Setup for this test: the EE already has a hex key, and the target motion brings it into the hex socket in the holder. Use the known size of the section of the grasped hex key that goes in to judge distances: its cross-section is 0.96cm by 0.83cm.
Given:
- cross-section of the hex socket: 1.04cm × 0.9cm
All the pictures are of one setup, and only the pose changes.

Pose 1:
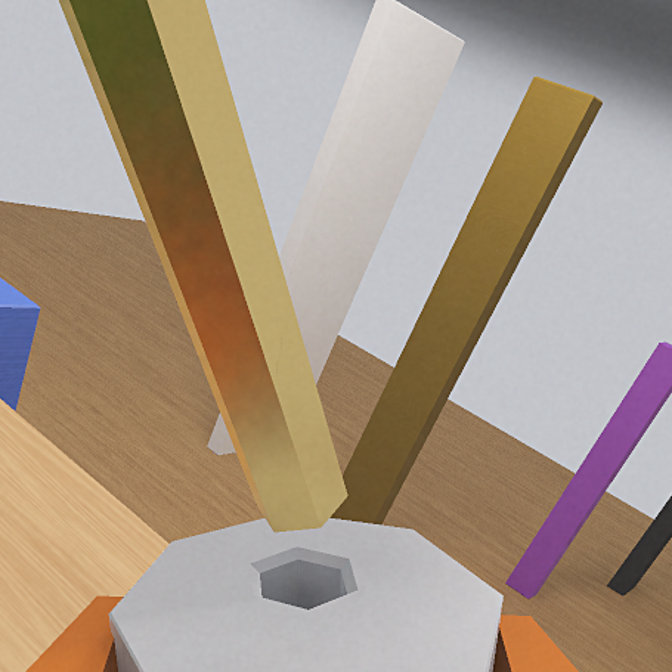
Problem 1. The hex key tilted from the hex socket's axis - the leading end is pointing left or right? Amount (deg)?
14° right
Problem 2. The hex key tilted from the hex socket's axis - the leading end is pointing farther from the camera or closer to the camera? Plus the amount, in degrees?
16° farther
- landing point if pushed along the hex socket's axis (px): [303, 575]

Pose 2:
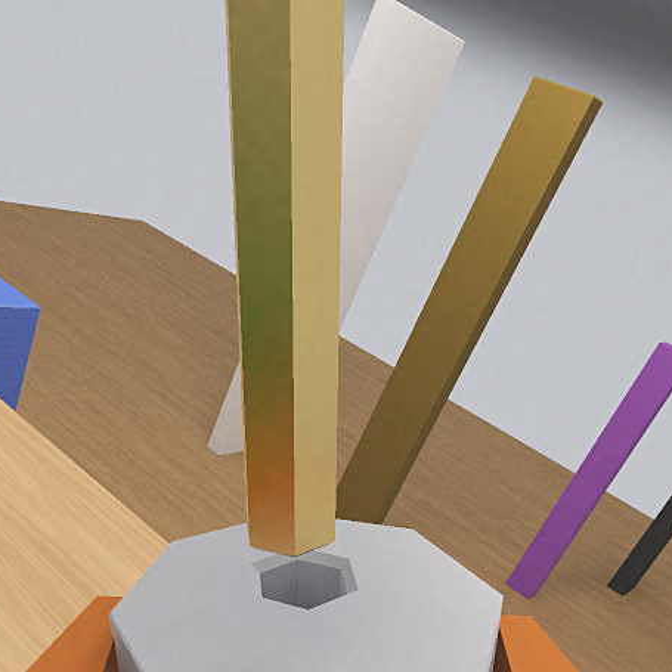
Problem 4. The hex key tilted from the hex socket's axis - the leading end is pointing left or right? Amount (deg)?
0°
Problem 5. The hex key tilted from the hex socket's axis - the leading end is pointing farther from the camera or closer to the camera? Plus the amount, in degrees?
0°
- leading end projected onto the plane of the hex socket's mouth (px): [290, 596]

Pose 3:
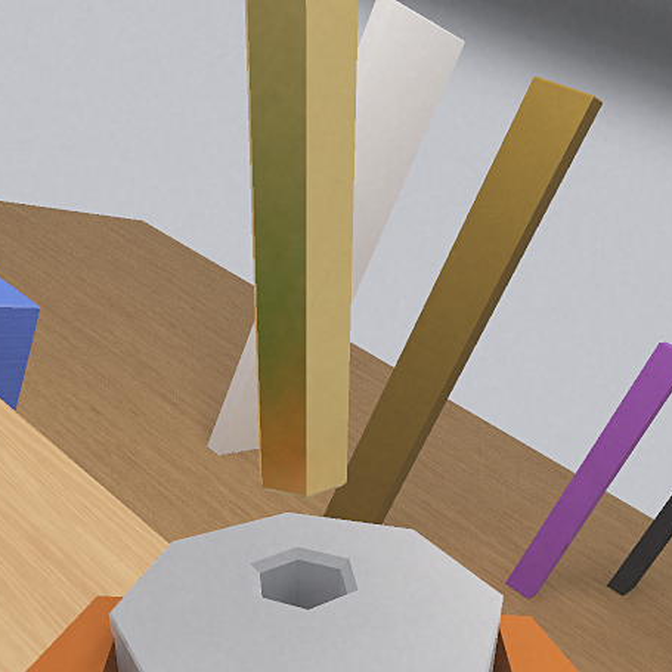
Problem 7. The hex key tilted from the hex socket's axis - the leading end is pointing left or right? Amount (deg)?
0°
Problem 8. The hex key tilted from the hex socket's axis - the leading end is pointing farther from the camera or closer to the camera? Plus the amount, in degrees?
0°
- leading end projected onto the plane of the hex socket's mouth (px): [302, 576]
